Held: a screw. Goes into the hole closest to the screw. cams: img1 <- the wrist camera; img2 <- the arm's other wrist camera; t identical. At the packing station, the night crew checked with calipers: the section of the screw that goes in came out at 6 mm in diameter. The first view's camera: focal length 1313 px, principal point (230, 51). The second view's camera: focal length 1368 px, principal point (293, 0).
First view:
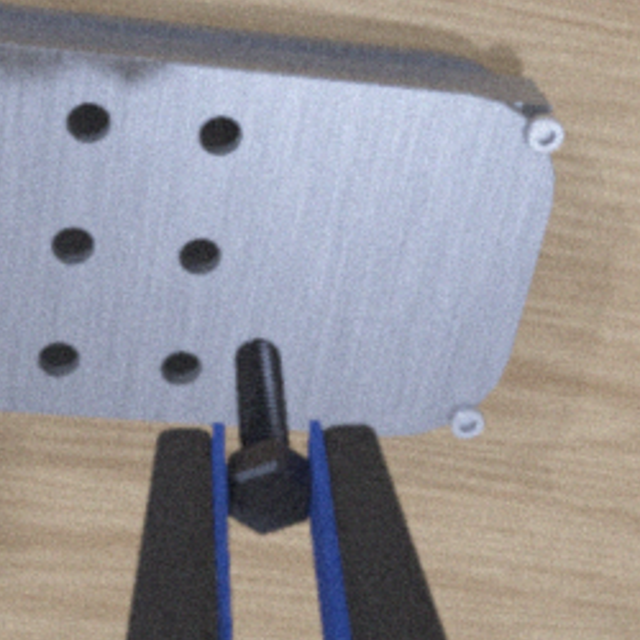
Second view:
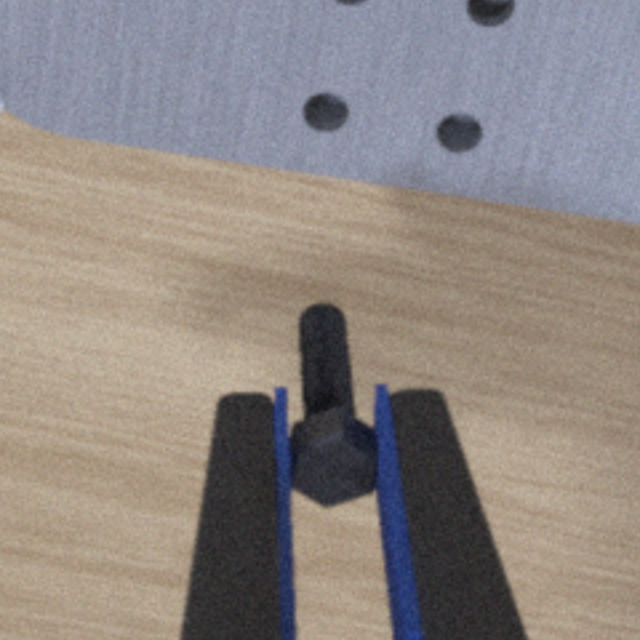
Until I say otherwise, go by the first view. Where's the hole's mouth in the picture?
(220, 135)
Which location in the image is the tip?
(257, 355)
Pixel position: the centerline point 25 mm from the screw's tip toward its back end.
(269, 498)
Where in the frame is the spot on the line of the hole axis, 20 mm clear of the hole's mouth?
(232, 195)
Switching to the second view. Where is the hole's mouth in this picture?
(325, 112)
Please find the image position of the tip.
(321, 320)
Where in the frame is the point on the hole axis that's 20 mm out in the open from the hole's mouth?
(324, 182)
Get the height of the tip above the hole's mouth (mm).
55.5 mm
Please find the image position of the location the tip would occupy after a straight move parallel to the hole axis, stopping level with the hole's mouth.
(327, 93)
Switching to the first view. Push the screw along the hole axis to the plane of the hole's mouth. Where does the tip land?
(219, 155)
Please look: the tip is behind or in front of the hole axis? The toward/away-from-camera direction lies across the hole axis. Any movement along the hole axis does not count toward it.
behind
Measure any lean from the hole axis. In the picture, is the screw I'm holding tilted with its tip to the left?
No
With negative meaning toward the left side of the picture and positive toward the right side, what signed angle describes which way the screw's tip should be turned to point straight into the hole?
-3.9°
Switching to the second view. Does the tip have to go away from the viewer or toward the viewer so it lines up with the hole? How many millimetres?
away, 3.5 mm
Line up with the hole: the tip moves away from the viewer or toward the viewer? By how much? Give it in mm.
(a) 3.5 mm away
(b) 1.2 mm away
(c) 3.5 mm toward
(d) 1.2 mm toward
a
